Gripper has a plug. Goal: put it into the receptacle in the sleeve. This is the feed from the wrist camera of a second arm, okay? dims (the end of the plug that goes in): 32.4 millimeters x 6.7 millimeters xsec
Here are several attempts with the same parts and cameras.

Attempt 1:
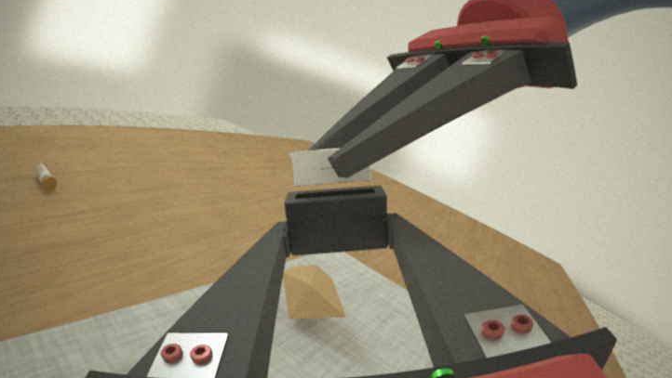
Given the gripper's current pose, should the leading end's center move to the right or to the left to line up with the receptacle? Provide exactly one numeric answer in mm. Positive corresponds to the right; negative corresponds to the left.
+0.6
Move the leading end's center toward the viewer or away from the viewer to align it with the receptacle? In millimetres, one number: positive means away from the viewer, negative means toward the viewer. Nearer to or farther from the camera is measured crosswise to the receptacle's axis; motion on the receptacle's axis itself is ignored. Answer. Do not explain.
-6.0
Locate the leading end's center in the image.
(332, 182)

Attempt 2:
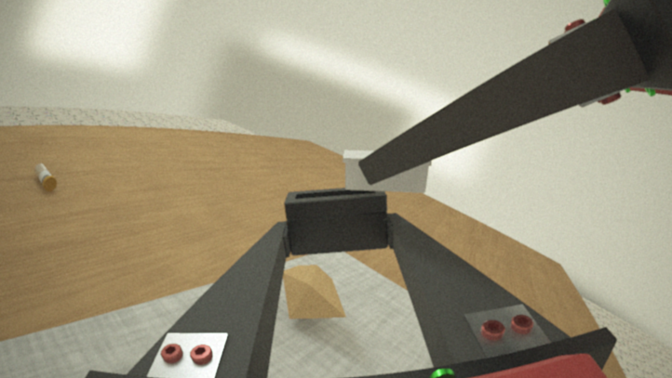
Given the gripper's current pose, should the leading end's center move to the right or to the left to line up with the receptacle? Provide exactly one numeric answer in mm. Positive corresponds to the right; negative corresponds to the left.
-20.9
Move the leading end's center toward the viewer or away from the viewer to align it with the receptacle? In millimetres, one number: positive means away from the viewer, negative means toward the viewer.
+1.7
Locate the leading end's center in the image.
(385, 187)

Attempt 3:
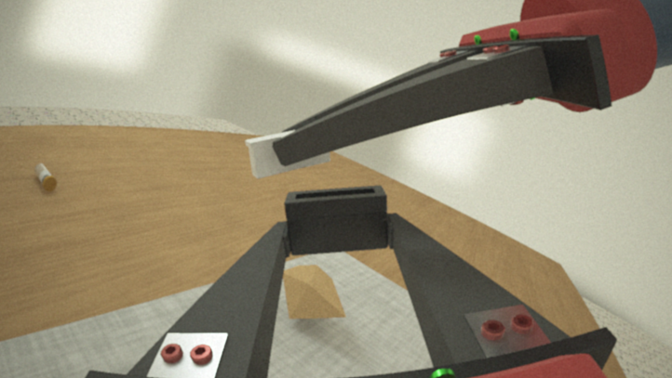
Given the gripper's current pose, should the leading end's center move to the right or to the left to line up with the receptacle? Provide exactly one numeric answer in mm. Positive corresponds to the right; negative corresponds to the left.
+16.5
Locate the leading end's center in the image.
(292, 168)

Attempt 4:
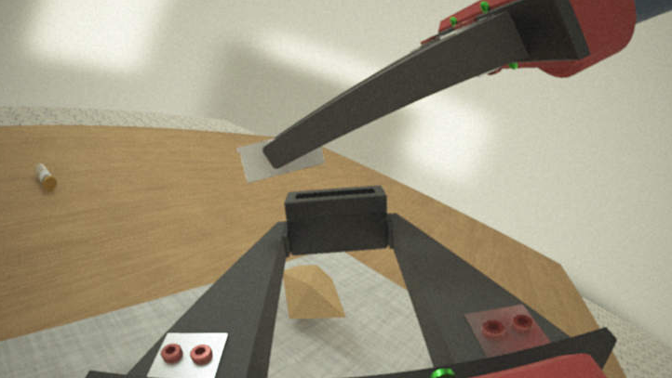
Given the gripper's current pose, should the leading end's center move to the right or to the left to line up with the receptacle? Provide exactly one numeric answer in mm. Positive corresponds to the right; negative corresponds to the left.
+19.4
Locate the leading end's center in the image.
(285, 172)

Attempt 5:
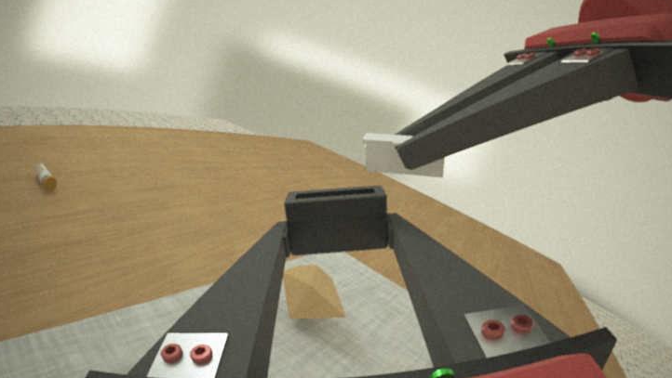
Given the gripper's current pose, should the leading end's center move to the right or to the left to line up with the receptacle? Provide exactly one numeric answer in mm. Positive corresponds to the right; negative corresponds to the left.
-29.4
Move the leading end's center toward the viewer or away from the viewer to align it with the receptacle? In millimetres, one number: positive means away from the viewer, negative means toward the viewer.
-4.0
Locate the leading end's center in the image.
(404, 171)

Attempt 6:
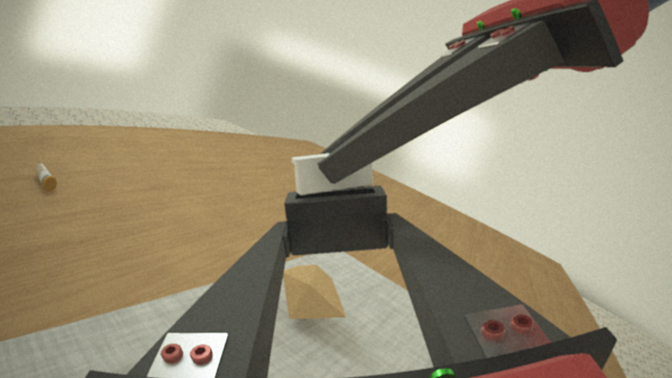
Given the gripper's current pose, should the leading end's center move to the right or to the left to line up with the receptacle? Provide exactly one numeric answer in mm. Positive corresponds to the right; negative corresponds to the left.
-0.3
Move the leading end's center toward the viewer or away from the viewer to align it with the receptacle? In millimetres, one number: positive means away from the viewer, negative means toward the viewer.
-2.7
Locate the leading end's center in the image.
(335, 188)

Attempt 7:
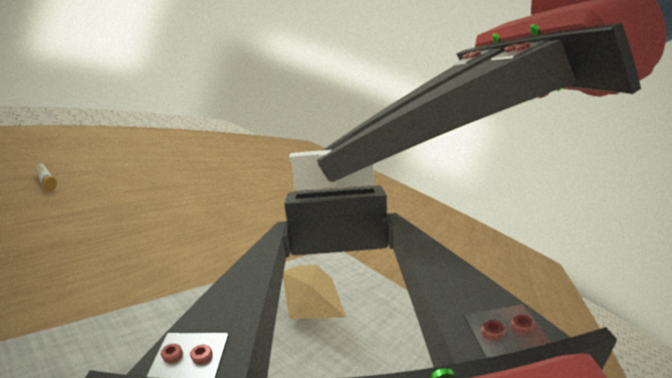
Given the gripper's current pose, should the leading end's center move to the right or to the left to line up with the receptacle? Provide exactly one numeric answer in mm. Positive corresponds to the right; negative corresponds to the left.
0.0
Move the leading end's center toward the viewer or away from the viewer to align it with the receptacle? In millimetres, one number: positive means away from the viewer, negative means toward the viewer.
0.0
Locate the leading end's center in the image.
(334, 185)

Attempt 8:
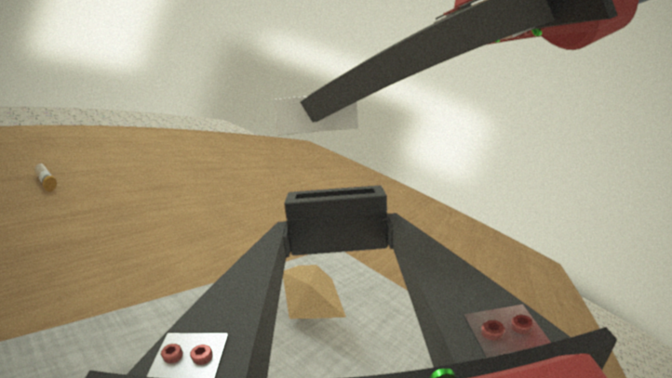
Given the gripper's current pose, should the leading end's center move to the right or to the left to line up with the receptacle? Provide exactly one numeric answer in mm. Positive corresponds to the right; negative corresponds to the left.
+5.1
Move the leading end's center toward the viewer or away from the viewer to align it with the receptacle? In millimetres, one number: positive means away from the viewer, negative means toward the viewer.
-2.9
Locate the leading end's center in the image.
(317, 130)
